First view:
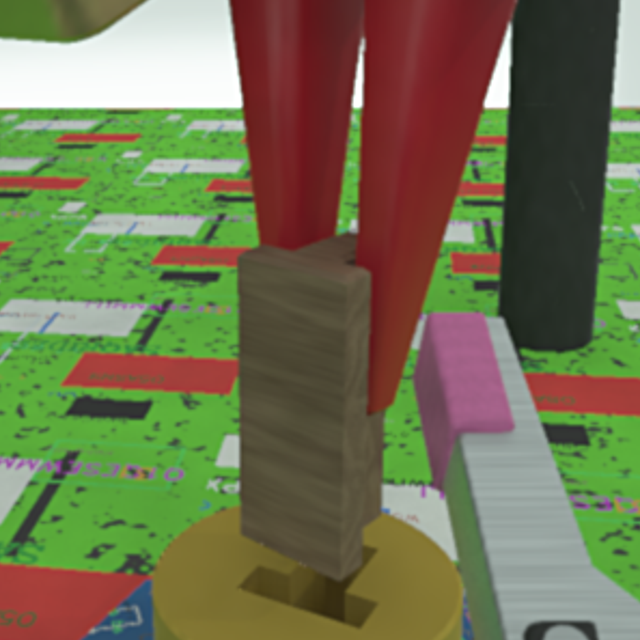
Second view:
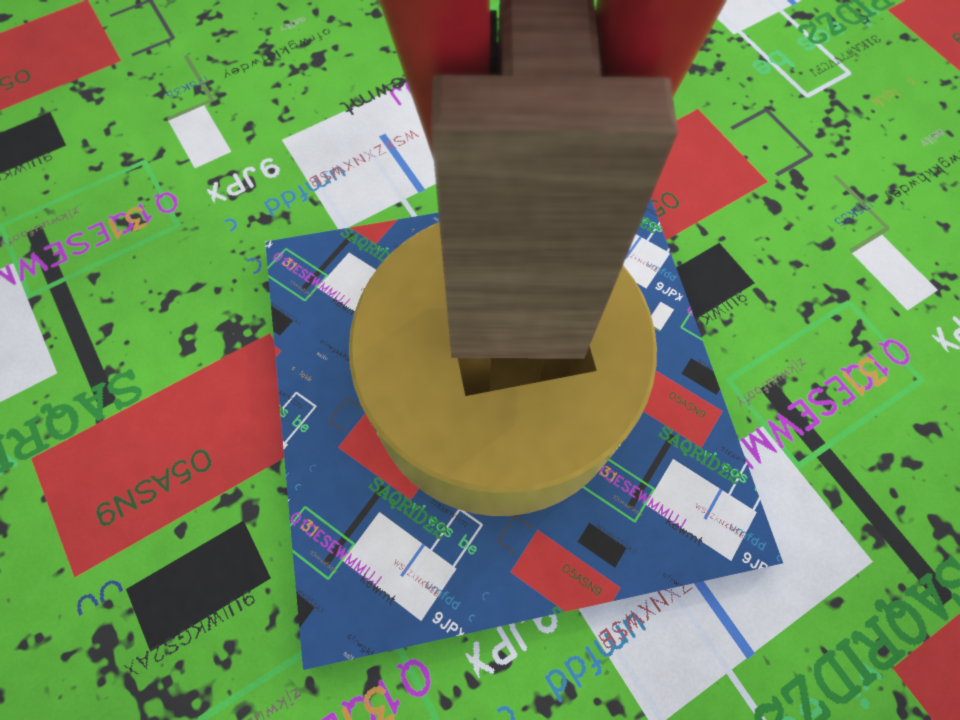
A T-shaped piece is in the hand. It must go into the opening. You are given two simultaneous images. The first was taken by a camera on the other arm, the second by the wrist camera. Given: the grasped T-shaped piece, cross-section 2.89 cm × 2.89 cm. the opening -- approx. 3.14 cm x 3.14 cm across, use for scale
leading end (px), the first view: [325, 535]
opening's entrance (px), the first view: [325, 573]
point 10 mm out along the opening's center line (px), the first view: [325, 536]
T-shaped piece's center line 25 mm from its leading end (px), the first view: [327, 440]
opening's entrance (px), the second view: [516, 323]
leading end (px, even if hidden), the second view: [516, 301]
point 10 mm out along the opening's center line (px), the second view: [519, 304]
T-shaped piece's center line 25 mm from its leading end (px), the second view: [524, 240]
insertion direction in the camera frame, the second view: [-0.01, 0.38, 0.93]
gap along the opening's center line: 9.7 mm
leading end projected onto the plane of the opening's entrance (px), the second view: [514, 320]
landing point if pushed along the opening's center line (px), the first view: [325, 570]

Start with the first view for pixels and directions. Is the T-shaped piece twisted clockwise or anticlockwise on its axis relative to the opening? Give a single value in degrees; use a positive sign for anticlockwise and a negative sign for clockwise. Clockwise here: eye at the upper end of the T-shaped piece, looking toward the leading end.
-12

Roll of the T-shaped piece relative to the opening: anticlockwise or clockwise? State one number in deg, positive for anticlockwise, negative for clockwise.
-12

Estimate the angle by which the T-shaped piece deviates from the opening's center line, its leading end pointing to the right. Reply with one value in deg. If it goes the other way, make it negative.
-1

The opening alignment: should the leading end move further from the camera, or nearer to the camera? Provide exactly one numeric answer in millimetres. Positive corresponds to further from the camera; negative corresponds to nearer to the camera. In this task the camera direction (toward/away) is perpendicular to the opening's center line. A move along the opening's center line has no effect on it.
-1.1

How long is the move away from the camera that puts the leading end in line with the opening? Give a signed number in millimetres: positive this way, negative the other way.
-1.1
